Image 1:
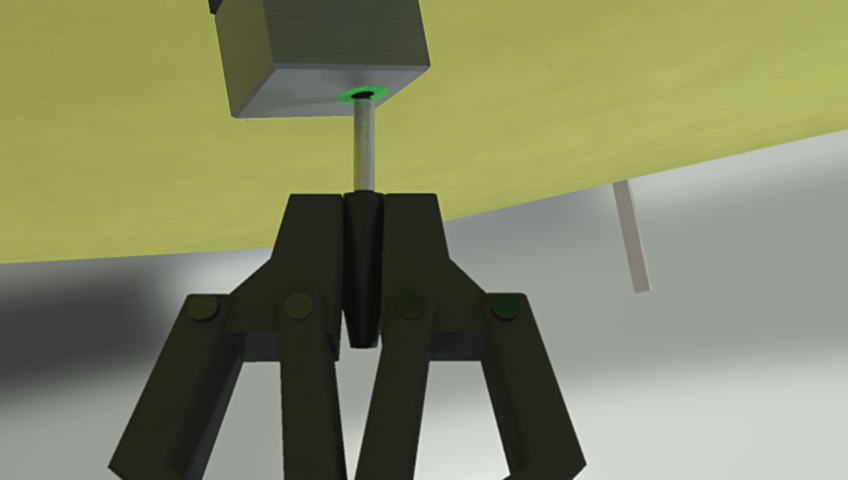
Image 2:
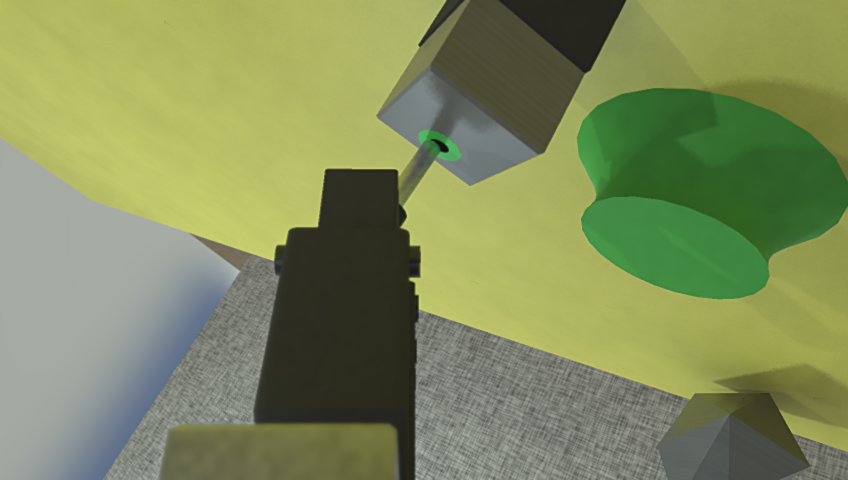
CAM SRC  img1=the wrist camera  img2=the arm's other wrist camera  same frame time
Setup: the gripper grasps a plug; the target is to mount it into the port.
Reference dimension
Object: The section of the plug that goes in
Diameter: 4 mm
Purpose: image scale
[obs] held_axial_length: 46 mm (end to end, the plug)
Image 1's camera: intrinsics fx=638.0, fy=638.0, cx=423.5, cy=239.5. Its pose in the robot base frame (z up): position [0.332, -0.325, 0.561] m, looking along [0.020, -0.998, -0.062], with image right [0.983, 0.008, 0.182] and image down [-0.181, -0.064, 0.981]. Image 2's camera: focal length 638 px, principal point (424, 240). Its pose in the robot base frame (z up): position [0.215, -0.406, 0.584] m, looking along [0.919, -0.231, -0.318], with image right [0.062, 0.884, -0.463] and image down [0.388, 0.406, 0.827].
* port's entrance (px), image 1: (362, 94)
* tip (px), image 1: (364, 98)
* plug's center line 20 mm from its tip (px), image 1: (364, 204)
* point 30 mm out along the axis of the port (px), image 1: (391, 253)
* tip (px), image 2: (433, 145)
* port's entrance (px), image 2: (439, 145)
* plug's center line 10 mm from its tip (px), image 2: (409, 179)
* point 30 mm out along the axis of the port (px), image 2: (367, 269)
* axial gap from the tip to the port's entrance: 0.4 mm
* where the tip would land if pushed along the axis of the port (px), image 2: (433, 143)
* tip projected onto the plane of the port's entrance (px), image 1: (364, 96)
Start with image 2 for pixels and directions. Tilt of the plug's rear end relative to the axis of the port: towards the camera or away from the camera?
towards
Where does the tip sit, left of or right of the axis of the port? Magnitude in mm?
1.2 mm left
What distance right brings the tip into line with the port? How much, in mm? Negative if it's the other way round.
1.2
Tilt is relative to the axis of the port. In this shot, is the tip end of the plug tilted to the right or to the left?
It's tilted to the right.
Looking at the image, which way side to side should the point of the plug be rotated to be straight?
Left
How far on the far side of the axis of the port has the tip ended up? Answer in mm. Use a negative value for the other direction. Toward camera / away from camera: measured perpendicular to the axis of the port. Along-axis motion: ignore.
0.6
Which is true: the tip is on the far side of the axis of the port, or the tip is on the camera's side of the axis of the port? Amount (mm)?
0.6 mm to the far side
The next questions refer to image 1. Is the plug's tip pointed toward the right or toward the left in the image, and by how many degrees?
Toward the right, 10°
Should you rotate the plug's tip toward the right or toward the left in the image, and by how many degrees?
Toward the left, 10°
